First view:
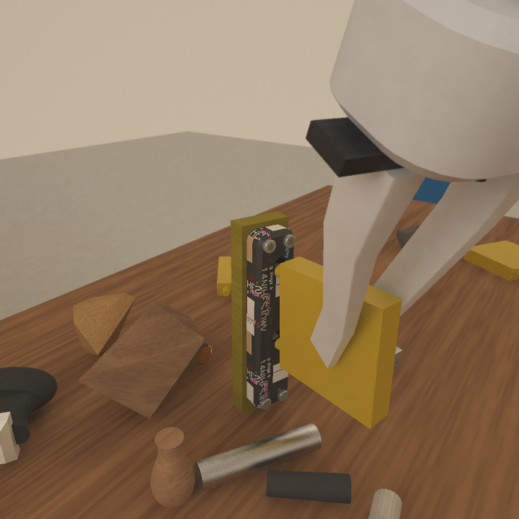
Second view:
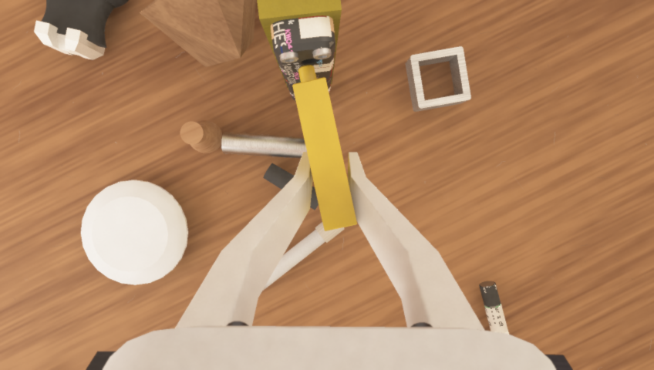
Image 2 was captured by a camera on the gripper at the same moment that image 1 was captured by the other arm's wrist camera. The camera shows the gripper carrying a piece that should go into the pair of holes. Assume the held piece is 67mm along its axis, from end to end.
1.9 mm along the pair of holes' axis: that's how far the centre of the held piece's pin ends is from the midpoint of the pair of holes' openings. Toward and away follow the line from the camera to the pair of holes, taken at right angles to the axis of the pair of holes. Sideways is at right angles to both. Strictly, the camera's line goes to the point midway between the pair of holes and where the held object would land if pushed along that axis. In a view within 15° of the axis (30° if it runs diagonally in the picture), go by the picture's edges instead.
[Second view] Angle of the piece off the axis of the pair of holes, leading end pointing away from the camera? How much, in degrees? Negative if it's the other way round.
1
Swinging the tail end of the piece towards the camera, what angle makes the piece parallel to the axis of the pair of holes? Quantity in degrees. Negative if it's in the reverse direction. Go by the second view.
-1
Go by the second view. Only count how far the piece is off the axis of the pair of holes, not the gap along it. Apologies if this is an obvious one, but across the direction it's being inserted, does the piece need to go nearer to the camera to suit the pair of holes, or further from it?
nearer
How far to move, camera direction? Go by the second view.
1.9 mm toward the camera.
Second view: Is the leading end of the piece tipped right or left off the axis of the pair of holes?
left
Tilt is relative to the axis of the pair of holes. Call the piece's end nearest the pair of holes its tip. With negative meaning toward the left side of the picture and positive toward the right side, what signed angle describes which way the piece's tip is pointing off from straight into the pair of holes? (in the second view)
-6°
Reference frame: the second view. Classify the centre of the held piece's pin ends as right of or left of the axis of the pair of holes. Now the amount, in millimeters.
1.9 mm left
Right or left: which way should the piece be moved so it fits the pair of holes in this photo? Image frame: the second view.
right
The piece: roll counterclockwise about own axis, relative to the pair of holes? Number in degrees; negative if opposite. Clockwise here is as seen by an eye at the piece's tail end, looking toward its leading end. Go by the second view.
1
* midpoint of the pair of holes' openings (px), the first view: [279, 302]
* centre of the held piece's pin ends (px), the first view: [278, 307]
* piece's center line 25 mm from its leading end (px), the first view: [313, 326]
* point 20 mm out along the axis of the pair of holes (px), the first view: [303, 318]
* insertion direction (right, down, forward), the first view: [-0.56, -0.33, 0.76]
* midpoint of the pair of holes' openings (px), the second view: [312, 74]
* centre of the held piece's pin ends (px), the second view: [308, 80]
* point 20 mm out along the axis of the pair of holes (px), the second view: [317, 118]
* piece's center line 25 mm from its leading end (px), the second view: [320, 132]
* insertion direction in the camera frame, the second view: [-0.12, -0.99, -0.04]
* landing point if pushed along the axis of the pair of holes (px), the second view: [308, 76]
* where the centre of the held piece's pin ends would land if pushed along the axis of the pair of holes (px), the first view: [276, 306]
